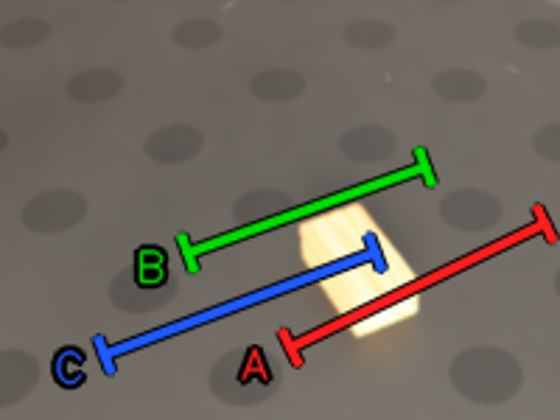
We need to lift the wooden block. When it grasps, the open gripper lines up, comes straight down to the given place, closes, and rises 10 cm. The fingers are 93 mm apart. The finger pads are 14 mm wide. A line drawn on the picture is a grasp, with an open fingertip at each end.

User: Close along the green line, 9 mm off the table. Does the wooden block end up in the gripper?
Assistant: No.
